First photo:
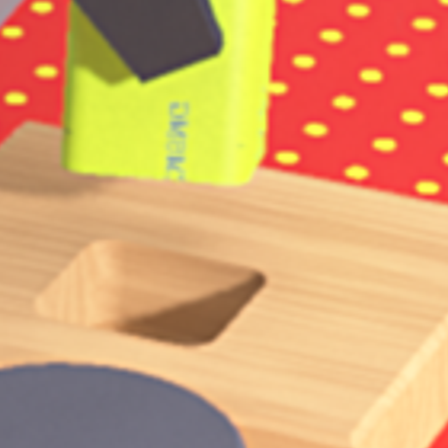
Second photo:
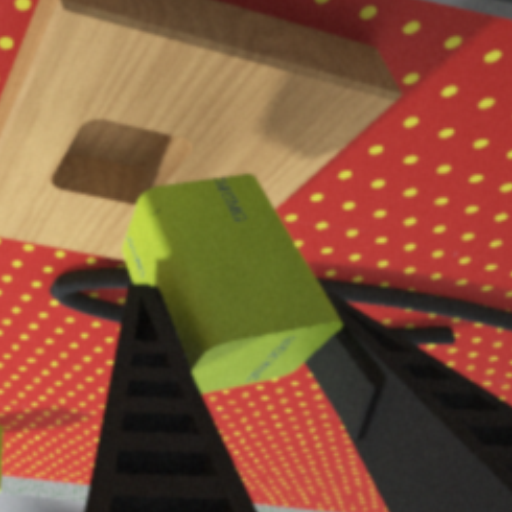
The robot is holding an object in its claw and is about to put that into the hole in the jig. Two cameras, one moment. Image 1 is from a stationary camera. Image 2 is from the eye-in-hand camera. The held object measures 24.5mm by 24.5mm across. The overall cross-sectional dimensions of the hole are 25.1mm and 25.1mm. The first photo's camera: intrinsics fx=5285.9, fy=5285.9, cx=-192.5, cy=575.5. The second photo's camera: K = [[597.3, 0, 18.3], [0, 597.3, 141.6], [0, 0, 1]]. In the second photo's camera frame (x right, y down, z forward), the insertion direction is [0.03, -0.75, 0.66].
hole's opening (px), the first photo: [150, 292]
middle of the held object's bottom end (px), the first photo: [162, 159]
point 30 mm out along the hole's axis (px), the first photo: [160, 80]
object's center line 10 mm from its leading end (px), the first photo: [167, 83]
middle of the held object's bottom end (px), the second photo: [186, 216]
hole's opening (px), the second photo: [118, 165]
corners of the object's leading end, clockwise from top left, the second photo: [142, 187], [262, 171], [222, 239], [118, 256]
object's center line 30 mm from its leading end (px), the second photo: [253, 359]
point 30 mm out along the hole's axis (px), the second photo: [132, 290]
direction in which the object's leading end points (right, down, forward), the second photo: [-0.20, -0.74, 0.64]
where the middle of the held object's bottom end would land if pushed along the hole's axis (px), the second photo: [176, 166]
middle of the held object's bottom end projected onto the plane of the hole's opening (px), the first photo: [158, 249]

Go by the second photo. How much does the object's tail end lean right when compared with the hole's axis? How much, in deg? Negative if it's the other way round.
13

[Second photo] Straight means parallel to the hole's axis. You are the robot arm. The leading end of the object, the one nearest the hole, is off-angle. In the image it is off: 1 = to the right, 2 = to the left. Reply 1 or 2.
2

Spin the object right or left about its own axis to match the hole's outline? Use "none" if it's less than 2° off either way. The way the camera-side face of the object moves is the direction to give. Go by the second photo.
right

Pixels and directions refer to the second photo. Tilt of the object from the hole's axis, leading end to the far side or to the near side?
near side

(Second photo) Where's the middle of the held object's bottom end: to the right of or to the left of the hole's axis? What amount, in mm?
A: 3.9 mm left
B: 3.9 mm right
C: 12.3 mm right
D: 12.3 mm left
C

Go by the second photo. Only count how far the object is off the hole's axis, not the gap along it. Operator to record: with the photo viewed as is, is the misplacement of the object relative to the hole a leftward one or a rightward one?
Rightward

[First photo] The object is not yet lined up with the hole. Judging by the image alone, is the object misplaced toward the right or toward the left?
Toward the right
